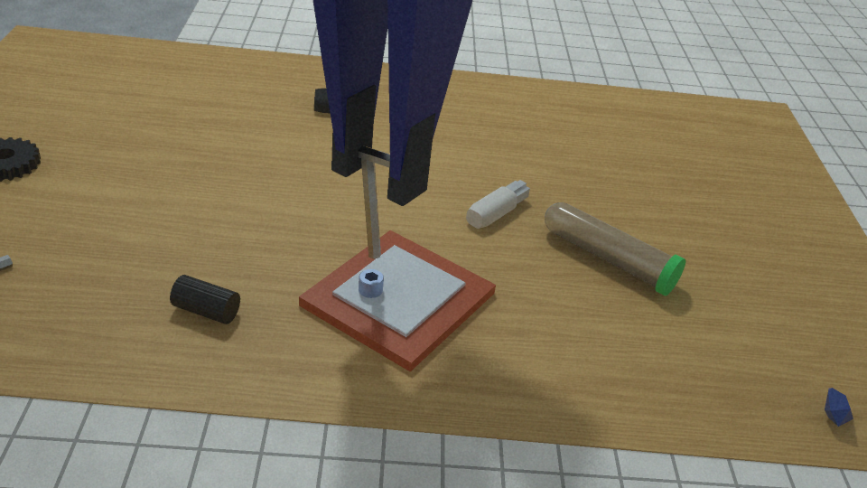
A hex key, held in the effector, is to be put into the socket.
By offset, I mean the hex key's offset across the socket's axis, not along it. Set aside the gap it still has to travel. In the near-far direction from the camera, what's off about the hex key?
It's too far from the camera.
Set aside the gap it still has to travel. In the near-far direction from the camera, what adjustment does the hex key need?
Move it nearer the camera.
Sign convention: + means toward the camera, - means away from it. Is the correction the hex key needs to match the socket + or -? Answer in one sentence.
The correction is +.
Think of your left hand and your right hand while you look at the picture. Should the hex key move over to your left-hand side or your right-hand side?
It should move over to the left-hand side.
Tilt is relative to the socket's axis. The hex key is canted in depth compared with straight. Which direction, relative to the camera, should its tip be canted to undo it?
Away from the camera
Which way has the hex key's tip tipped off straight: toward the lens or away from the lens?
Toward the lens, by 5°.
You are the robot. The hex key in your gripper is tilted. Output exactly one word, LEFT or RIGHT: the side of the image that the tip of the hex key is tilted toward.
RIGHT
